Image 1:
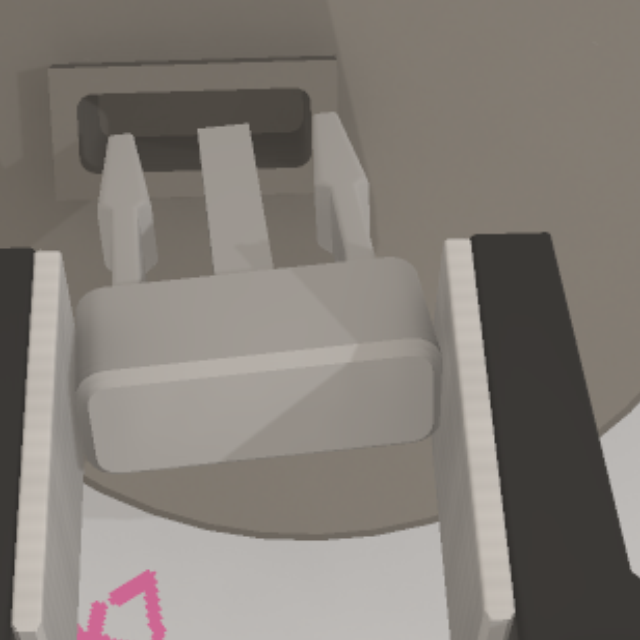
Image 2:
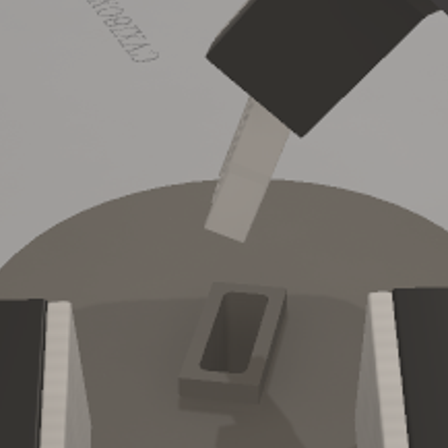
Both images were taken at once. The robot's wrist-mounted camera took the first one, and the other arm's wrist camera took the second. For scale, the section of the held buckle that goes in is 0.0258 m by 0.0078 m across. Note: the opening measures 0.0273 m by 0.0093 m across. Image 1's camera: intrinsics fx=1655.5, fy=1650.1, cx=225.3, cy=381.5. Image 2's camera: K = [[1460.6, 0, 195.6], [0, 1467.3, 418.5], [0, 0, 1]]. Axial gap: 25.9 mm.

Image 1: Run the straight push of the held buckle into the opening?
No. Swing the held buckle's rear end 5 degrees left and 20 degrees up in the image, pivoting on its tip. Twist it 3 degrees clockwise, as seen from its rear end. Move the held buckle 3.9 mm left and 1.0 mm down in the image. Then slide it straight in.
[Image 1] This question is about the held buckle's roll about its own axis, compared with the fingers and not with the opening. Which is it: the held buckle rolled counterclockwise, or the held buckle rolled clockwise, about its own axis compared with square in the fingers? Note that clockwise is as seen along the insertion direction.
counterclockwise
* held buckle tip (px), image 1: [225, 157]
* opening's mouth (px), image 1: [194, 131]
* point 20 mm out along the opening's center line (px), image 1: [189, 158]
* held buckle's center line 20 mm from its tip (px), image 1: [241, 264]
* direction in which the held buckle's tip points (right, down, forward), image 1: [-0.07, -0.60, 0.80]
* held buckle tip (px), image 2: [231, 205]
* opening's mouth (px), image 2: [234, 331]
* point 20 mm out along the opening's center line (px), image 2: [233, 243]
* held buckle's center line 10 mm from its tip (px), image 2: [249, 160]
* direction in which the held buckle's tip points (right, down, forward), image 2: [-0.32, 0.74, 0.59]
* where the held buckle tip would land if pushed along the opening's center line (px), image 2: [234, 319]
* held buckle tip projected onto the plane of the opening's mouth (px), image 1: [227, 122]
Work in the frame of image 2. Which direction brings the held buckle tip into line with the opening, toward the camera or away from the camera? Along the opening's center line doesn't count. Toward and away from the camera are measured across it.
toward
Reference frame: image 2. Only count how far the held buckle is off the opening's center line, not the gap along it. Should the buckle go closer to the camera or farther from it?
Closer
